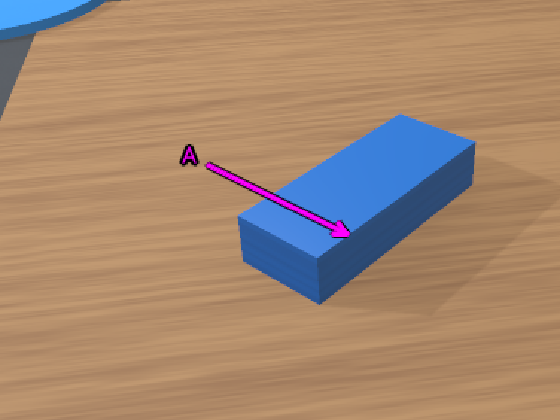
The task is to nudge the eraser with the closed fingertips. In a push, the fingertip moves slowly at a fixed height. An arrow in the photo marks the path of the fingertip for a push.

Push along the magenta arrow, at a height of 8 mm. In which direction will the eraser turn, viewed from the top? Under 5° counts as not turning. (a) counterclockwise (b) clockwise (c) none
a
